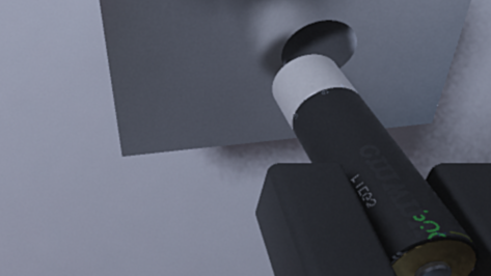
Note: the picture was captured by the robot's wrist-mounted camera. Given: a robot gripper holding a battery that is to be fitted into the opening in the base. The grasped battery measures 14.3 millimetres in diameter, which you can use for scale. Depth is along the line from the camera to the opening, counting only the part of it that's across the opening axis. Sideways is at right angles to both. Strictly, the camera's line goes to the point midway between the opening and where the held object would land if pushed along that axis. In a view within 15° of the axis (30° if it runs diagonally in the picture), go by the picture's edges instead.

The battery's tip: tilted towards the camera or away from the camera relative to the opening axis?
away
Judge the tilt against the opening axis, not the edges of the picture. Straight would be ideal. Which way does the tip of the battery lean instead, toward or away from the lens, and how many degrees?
Away from the lens, 3°
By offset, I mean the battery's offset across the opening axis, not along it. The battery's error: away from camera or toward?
Away from the camera.
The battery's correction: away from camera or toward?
Toward the camera.
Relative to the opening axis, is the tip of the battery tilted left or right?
left
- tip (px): [304, 81]
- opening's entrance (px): [318, 50]
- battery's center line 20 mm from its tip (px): [344, 141]
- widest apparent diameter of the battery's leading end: 70 px
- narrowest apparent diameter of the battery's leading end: 50 px
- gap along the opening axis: 4.4 mm
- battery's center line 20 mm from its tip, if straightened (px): [336, 148]
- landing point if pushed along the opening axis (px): [298, 69]
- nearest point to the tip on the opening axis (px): [325, 62]
